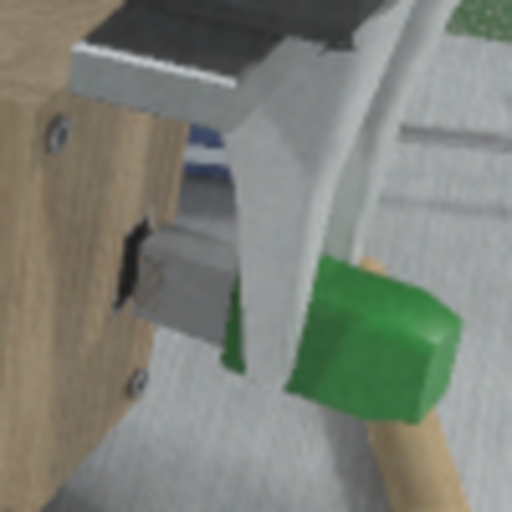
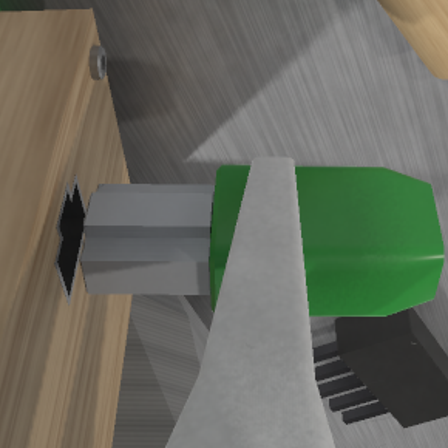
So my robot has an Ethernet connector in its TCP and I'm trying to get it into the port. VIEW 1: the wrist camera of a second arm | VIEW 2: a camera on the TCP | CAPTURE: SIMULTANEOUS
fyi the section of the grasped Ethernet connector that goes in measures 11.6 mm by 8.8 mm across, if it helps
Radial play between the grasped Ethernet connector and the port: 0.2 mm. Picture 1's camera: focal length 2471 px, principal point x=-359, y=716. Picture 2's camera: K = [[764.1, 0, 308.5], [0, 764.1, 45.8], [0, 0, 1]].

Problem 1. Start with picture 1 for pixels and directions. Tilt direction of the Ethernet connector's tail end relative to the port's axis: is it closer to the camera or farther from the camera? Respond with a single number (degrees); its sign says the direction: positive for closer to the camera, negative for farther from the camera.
4
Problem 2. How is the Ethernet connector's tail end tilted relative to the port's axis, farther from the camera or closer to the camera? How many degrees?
4° closer
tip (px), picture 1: x=147, y=268
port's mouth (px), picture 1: x=131, y=262
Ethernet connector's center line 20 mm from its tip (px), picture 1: x=281, y=315
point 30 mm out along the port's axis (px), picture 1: x=338, y=333
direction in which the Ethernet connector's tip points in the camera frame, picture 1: [-0.79, -0.40, 0.46]
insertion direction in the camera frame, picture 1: [-0.83, -0.39, 0.41]
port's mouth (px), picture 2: x=72, y=238
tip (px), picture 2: x=91, y=237
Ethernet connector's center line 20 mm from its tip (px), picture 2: x=254, y=238
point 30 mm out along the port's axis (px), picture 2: x=315, y=226
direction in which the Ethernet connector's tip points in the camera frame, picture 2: [-1.00, -0.02, -0.06]
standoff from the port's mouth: 2.4 mm
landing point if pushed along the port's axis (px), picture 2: x=72, y=238
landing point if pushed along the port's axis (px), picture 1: x=131, y=262
